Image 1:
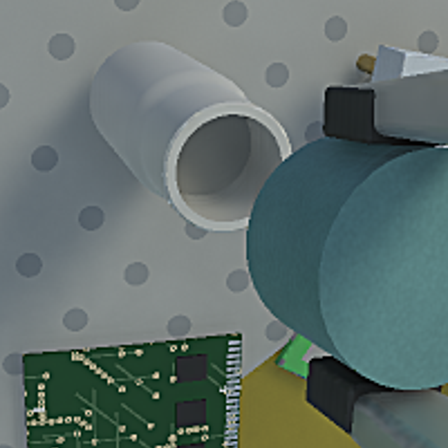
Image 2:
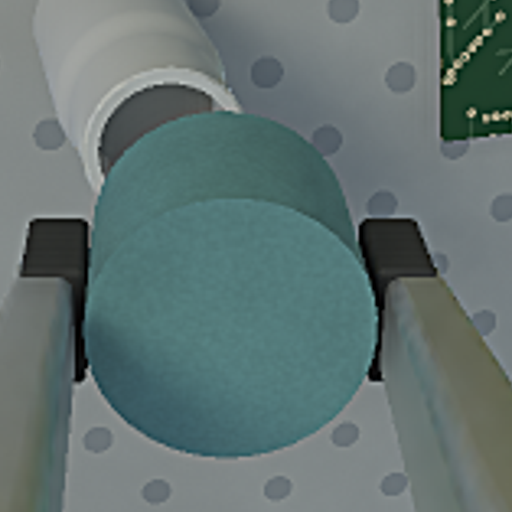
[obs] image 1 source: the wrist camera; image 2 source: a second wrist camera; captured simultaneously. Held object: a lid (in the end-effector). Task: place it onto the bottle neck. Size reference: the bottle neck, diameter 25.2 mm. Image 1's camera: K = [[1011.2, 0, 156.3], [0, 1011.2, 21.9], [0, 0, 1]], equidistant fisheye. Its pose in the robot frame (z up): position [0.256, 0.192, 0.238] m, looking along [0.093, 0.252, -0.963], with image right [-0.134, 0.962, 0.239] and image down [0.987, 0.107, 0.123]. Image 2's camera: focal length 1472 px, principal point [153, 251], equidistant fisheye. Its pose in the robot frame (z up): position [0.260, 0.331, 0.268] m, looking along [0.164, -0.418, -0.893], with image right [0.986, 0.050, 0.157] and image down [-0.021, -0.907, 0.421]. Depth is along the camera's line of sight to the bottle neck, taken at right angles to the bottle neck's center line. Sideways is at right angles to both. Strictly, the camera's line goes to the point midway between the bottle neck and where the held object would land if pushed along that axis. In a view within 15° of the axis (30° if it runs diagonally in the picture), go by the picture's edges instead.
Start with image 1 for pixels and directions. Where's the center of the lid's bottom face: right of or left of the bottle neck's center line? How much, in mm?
Right, 5 mm
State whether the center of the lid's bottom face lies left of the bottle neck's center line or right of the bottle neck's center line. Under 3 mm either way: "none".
Right
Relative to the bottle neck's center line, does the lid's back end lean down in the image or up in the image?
Up
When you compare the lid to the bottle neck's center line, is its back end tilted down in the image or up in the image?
Up
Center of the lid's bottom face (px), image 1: [343, 237]
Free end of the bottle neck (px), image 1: [229, 169]
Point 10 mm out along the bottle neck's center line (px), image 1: [247, 183]
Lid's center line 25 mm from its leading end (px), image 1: [426, 269]
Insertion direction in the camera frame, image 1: [-0.24, -0.12, 0.96]
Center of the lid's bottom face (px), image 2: [220, 231]
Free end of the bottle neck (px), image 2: [167, 149]
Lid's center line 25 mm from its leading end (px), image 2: [230, 327]
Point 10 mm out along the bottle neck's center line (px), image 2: [178, 174]
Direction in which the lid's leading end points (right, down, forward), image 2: [0.00, -0.42, 0.91]
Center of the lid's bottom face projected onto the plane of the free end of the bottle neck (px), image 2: [165, 118]
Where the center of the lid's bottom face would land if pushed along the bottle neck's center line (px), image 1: [254, 168]
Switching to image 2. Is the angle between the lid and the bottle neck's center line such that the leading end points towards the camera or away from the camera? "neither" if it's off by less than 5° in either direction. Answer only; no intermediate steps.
neither
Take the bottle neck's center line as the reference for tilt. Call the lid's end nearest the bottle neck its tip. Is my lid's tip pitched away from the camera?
Yes.
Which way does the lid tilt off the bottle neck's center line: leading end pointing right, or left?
Right
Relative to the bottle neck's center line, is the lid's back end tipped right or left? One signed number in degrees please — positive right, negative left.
-8.2
